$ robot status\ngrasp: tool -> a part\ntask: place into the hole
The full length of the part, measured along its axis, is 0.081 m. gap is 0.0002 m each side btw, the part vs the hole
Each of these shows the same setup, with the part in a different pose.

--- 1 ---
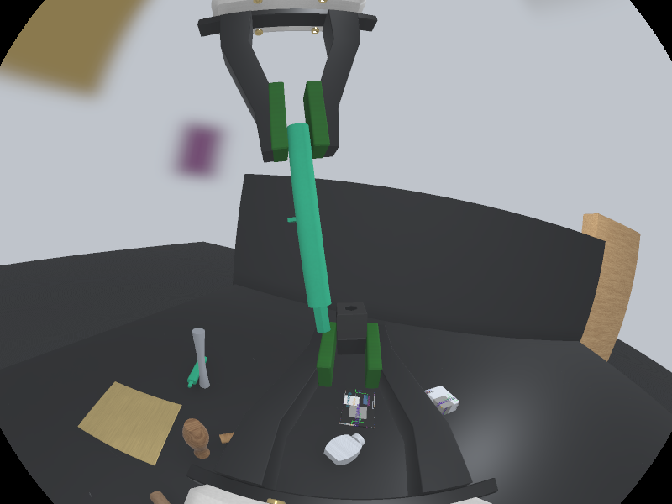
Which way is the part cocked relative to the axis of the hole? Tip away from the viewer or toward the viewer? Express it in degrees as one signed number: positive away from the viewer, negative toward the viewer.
-5

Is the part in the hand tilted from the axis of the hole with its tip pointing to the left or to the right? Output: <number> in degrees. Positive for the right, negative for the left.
7

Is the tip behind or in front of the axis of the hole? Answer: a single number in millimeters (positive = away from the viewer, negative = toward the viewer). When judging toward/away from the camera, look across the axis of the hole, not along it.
-25.5

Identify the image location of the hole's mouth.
(350, 307)

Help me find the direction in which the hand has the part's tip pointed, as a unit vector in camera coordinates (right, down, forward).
[0.13, 0.99, 0.05]

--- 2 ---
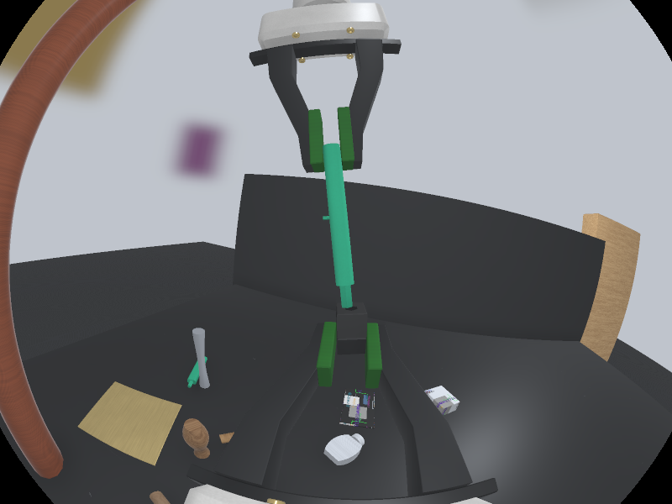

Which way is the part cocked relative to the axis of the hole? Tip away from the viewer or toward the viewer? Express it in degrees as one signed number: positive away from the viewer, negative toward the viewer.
-6

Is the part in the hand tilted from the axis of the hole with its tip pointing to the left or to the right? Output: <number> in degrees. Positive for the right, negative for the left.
5

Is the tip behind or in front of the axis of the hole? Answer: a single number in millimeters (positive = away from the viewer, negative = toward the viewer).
0.4

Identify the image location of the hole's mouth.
(350, 307)

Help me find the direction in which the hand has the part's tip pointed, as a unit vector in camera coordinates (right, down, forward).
[0.10, 1.00, 0.01]

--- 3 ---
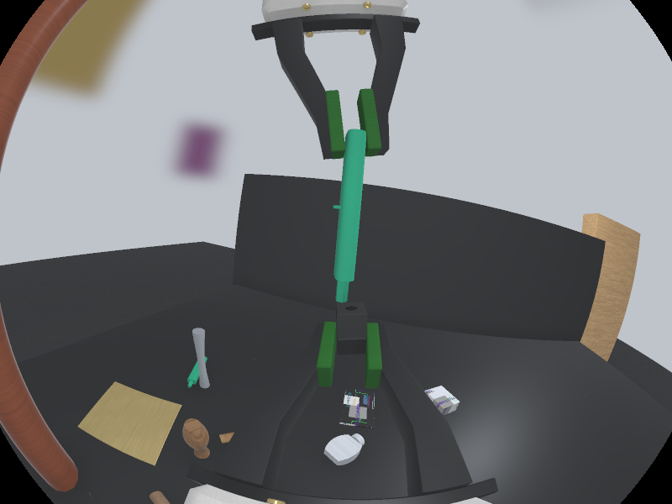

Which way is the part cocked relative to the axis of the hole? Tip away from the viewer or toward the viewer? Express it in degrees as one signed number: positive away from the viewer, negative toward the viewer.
0

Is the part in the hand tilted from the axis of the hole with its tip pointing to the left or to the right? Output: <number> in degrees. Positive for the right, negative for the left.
-6

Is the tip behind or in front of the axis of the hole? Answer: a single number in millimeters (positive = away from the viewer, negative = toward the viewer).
-1.0

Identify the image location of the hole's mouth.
(350, 307)

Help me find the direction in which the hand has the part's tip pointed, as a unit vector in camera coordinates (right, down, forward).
[-0.08, 0.99, 0.14]

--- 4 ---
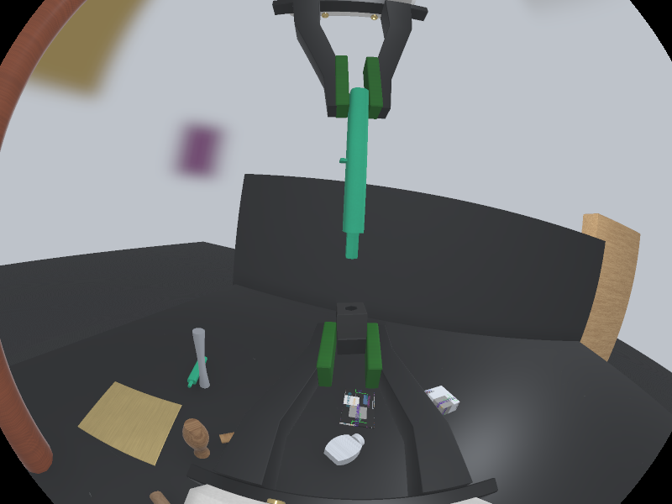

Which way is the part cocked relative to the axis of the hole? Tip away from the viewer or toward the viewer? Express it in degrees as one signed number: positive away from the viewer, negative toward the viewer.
0

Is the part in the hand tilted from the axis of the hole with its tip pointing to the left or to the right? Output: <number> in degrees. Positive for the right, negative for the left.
-3

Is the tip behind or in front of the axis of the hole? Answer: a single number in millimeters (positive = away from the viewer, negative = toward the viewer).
-2.3

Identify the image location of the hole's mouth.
(350, 307)

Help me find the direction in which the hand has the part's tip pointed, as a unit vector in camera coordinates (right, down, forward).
[-0.05, 0.99, 0.13]

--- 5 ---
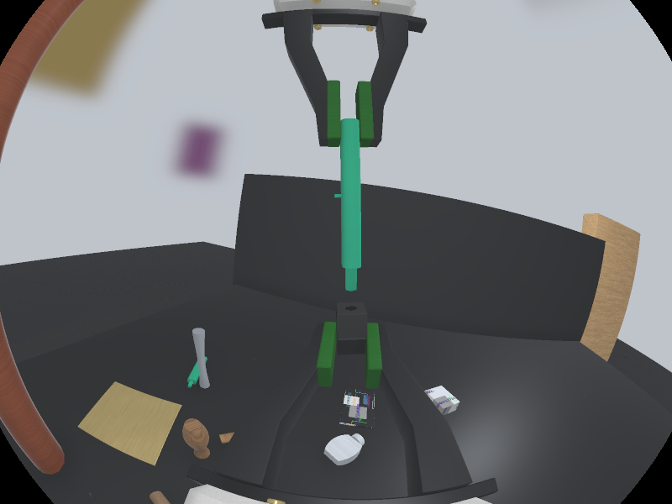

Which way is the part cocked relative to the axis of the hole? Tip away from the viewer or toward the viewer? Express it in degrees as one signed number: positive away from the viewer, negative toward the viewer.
0

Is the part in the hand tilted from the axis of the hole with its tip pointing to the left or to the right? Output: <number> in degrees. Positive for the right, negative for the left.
0

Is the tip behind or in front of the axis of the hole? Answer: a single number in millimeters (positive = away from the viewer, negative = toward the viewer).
0.0

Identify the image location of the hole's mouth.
(350, 307)

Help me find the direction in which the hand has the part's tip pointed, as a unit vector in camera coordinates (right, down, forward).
[0.01, 0.99, 0.13]

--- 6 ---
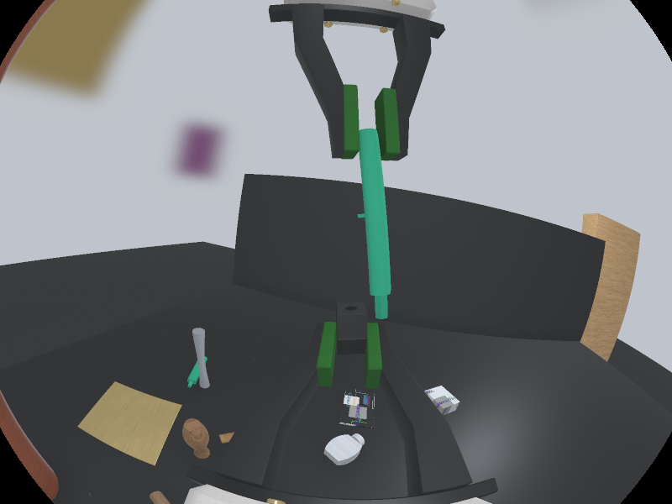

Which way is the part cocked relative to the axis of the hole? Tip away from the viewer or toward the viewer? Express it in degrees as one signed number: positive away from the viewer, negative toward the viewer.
-4

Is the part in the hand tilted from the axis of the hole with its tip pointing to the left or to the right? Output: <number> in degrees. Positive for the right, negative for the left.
4

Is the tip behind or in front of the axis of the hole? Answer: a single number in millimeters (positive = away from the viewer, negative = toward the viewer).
-13.4

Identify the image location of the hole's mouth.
(350, 307)

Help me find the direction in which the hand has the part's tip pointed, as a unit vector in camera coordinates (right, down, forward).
[0.08, 1.00, 0.06]

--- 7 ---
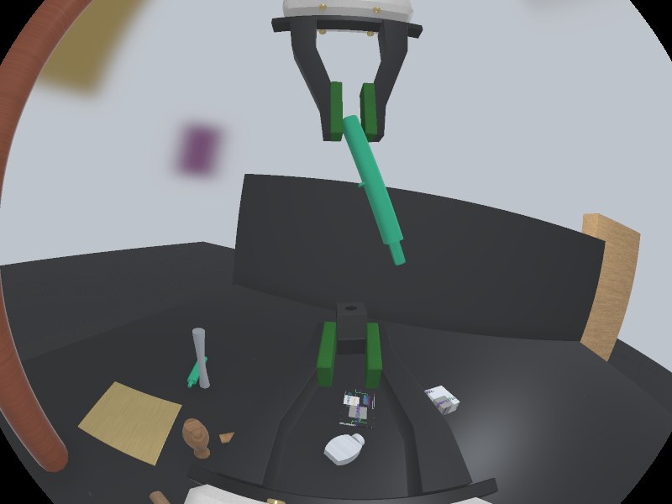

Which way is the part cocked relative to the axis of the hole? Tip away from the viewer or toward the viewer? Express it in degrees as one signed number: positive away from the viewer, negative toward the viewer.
-2

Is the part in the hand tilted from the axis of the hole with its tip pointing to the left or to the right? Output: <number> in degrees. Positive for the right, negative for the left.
19

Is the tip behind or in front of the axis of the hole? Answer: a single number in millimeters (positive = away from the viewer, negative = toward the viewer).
11.3

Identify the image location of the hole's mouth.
(350, 307)

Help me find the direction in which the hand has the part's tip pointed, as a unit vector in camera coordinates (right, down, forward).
[0.33, 0.94, 0.04]

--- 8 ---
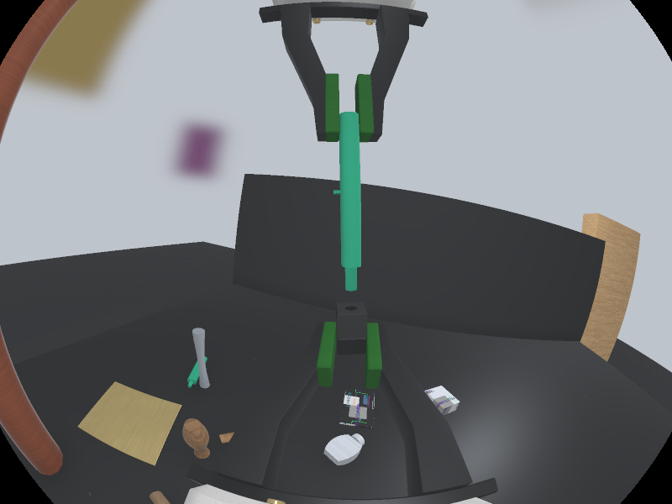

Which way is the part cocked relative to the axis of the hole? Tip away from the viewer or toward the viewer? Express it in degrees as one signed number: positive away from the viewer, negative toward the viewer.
0

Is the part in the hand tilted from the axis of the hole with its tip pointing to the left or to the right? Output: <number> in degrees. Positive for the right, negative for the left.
0

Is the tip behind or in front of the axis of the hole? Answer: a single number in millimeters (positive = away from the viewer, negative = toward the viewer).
-4.4

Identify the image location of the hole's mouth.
(350, 307)

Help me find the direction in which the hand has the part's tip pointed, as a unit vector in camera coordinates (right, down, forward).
[0.02, 0.99, 0.13]
